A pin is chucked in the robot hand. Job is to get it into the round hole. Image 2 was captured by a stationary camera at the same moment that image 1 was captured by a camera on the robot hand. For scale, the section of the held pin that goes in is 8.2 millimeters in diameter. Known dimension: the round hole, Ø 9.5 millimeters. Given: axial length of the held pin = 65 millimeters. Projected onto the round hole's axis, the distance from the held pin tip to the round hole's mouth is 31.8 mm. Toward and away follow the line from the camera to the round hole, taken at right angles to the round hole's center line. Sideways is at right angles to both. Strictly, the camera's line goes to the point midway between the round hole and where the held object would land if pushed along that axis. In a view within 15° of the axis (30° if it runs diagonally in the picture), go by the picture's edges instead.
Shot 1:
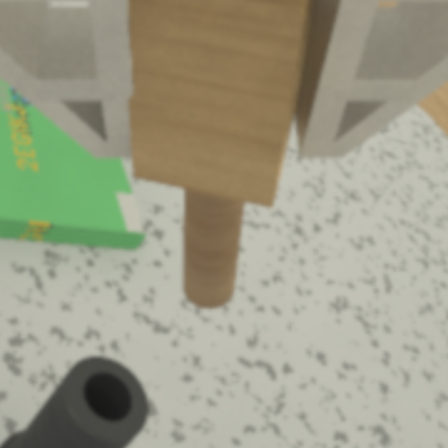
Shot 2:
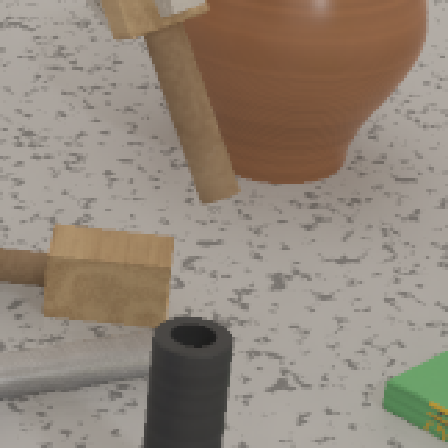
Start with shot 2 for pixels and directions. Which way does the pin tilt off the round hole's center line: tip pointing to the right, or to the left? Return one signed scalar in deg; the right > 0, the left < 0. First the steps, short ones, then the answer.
Tip at [220, 197]
30 mm back along its center line: [171, 53]
If it were straight, that would be at [235, 57]
The difference has a component of 65.1 px to the left
At about 5.14 px/mm, that's 65.1 / 5.14 = 12.7 mm
Its top leans asin(12.7 / 30) = 25° that way, so its tip points to the right
Answer: +25
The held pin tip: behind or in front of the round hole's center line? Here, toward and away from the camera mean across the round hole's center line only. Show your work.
Shot 2: tip at [220, 197], round hole at [193, 335]
Shot 1: tip at [208, 285], round hole at [108, 396]
Let g be the gap along the axis, d the offset away from shot 2's camera, and s the offset to the right in shot 2
s ≈ 2.5 mm
In shot 2 it looks 27.3 mm out along the axis: 0.87 g + 0.49 d = 27.3
In shot 1 it looks 1.1 mm across the axis (right is positive): -1.0 d + 0.02 s = 1.1
Solving: g = 32.0 mm, d = -1.0 mm
Answer: in front
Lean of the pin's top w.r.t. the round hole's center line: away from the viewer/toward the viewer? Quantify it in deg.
away, 18°
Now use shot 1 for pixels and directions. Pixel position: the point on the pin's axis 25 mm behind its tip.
[214, 192]
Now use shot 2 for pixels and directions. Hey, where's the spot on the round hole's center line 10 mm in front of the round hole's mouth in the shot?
[198, 291]
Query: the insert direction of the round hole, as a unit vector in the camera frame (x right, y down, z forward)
[-0.09, 0.92, 0.38]
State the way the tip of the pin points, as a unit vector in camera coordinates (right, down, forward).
[0.33, 0.94, 0.07]
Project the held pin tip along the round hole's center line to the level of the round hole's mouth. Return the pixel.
[205, 339]
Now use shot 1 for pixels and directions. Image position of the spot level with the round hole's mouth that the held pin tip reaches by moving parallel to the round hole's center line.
[119, 391]
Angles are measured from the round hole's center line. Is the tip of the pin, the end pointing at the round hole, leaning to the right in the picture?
Yes
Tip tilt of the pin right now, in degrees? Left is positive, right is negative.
-17°
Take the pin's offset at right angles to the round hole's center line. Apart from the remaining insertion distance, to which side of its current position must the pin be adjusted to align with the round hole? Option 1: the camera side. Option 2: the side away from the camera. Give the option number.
1
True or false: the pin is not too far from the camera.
False
